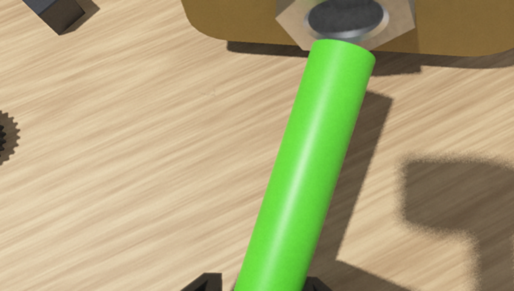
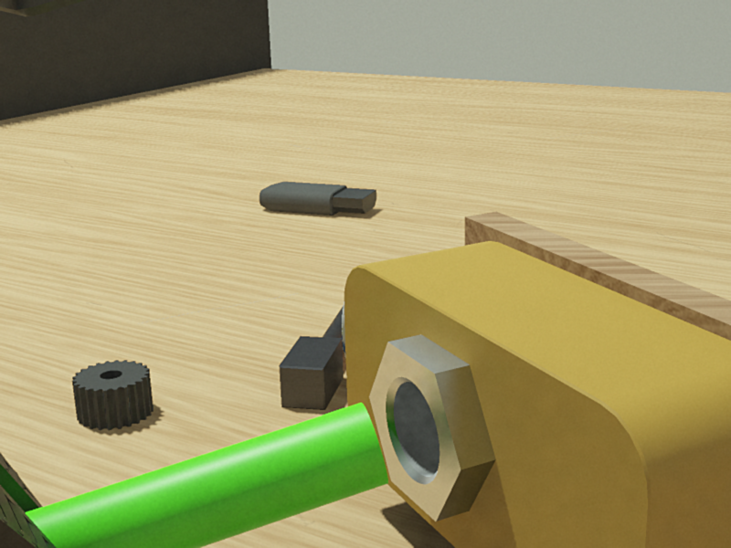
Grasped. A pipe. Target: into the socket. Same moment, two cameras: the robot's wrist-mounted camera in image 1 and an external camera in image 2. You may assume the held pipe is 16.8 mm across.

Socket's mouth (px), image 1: (344, 23)
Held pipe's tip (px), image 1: (343, 53)
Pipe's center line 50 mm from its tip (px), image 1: (285, 234)
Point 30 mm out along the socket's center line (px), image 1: (341, 131)
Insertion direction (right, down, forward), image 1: [0.08, -0.97, 0.22]
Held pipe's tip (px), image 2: (374, 443)
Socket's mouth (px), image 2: (411, 430)
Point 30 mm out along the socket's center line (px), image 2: (274, 467)
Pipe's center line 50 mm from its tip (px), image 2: (128, 525)
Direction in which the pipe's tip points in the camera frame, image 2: [0.95, -0.29, 0.14]
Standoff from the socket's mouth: 8.5 mm
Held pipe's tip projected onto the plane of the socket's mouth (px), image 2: (411, 433)
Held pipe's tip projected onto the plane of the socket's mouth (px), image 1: (344, 24)

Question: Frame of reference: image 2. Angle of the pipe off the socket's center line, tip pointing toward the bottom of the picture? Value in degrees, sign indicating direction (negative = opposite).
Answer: -3

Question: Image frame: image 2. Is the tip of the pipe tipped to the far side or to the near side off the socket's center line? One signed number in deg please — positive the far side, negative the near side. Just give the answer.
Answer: -18

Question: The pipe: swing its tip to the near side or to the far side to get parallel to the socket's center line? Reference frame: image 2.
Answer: Far side

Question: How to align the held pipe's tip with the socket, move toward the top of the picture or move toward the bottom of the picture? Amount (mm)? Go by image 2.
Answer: Up, 0.5 mm

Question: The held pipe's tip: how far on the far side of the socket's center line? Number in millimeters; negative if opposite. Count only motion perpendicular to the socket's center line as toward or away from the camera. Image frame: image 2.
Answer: 0.4

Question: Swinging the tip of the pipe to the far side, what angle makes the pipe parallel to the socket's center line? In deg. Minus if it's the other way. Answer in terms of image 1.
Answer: 9
